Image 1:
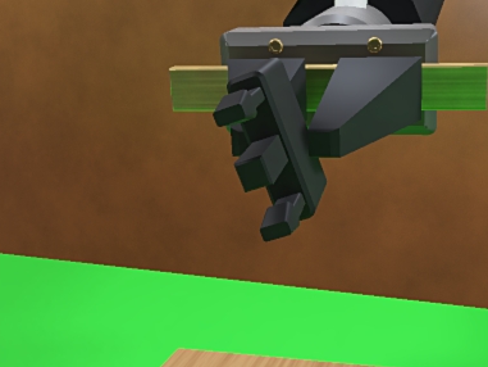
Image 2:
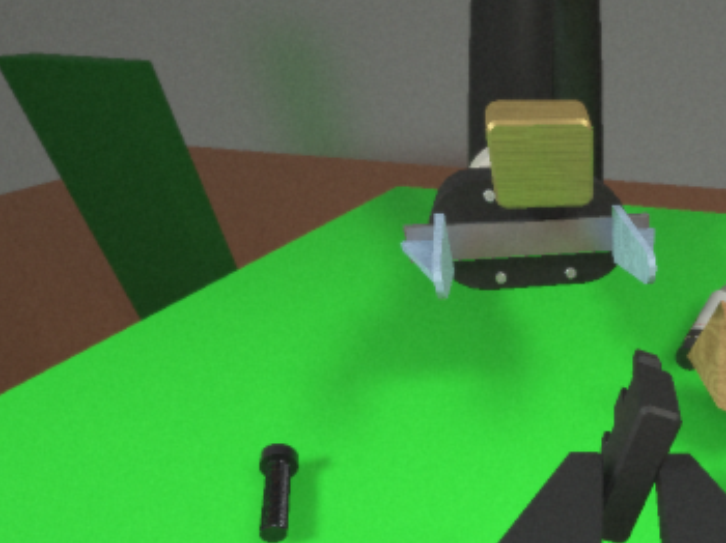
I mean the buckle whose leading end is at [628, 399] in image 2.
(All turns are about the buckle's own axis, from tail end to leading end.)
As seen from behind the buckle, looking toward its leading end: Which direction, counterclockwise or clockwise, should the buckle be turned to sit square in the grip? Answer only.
counterclockwise
